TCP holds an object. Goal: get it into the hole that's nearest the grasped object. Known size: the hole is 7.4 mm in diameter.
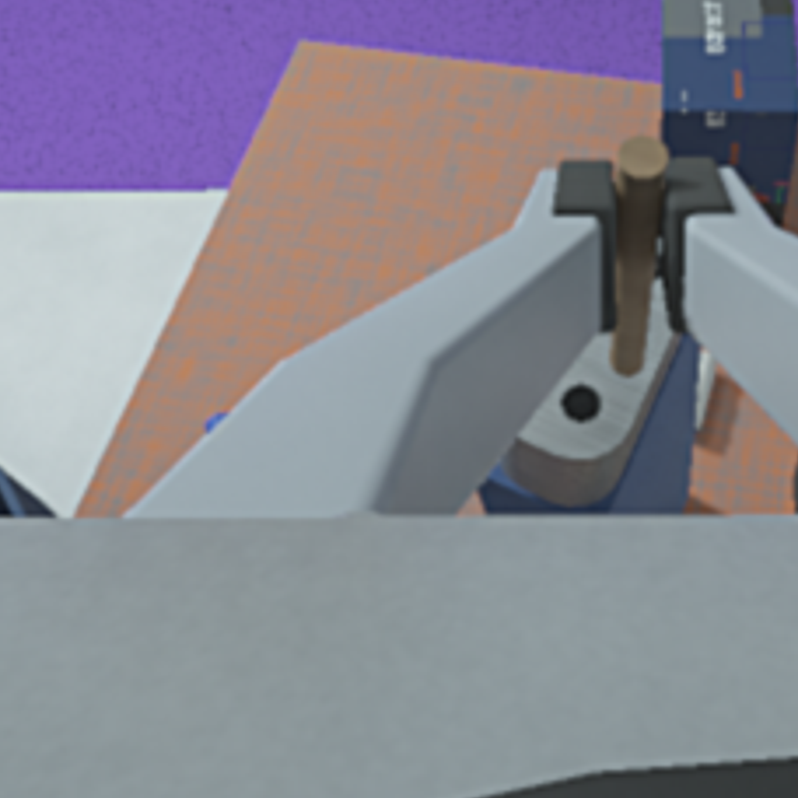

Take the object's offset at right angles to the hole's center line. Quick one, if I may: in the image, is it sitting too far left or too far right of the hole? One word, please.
right
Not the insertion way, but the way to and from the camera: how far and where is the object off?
5 mm too far from the camera
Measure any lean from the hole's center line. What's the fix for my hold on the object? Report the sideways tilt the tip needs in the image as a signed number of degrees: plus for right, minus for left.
-2.4°
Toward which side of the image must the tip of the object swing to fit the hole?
Left
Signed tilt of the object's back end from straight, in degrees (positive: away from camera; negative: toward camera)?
-2.6°
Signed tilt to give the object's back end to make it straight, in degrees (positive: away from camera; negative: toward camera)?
+2.6°
